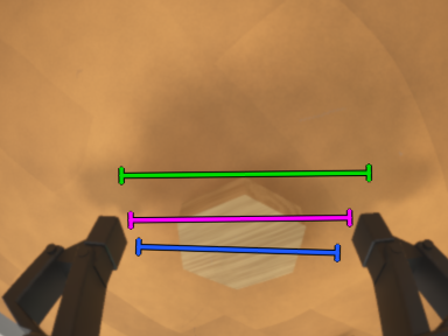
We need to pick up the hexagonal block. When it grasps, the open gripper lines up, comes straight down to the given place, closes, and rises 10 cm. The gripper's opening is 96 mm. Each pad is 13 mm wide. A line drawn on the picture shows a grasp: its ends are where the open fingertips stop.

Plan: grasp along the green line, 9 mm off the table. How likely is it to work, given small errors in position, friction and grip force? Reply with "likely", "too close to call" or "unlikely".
unlikely
